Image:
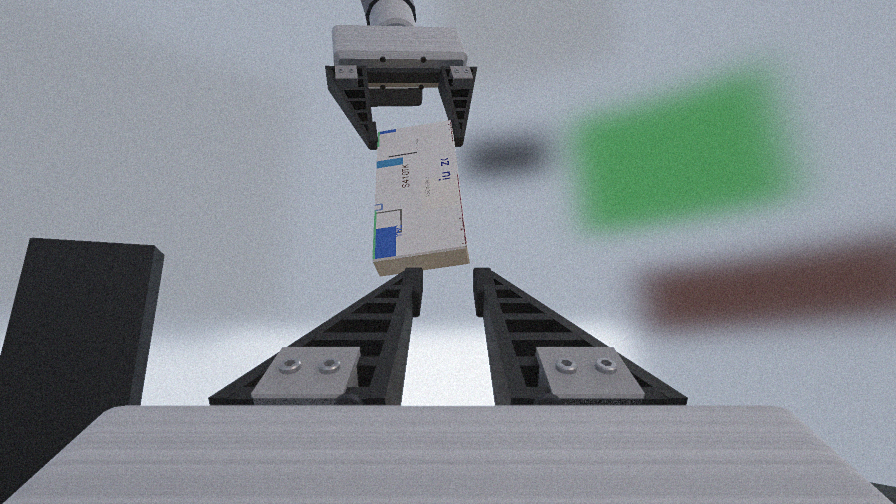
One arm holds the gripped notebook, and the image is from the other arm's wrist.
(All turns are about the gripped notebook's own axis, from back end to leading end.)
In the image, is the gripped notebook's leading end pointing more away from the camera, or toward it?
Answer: Toward
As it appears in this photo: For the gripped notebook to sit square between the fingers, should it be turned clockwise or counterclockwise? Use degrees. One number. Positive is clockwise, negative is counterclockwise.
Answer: 14.5
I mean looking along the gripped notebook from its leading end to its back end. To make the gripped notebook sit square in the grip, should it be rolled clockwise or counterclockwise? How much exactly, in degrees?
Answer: Clockwise, 14.5°
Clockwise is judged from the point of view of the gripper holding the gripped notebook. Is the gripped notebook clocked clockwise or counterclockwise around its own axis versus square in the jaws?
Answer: Clockwise
